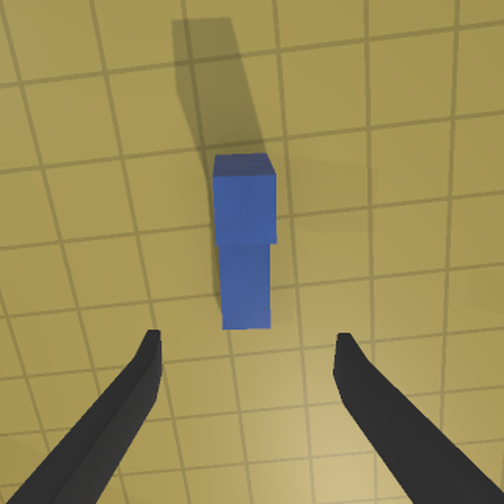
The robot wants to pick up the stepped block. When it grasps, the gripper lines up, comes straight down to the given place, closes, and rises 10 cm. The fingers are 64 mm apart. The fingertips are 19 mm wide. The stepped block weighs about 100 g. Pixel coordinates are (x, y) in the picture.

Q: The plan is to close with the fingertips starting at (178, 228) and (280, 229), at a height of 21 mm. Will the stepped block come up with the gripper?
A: Yes
